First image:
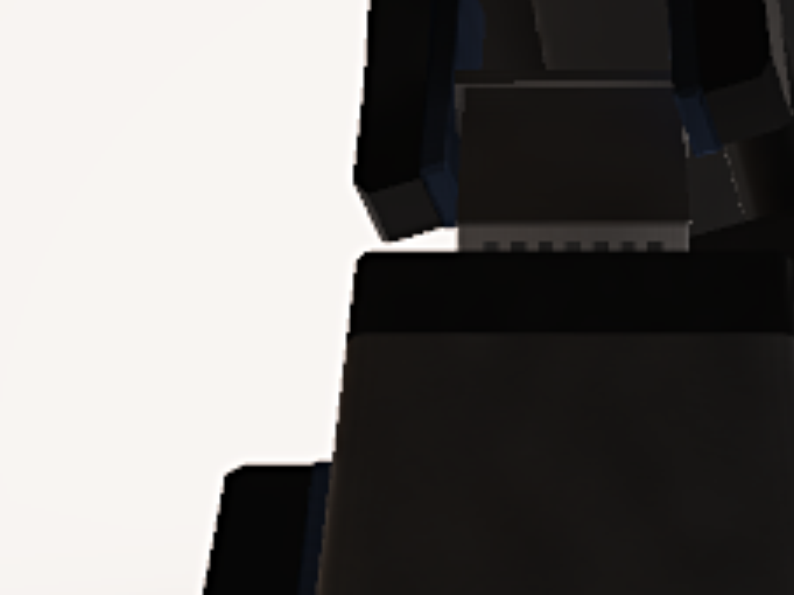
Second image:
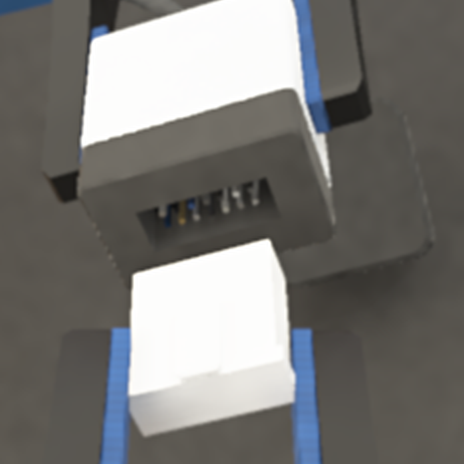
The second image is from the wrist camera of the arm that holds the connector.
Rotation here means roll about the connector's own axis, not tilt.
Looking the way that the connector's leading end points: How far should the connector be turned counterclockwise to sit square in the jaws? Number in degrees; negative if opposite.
-19

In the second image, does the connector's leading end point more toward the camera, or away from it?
Away

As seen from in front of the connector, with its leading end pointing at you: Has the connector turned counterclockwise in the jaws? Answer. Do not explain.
No

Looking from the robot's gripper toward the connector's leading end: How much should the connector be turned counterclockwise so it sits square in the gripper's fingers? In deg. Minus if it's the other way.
-19
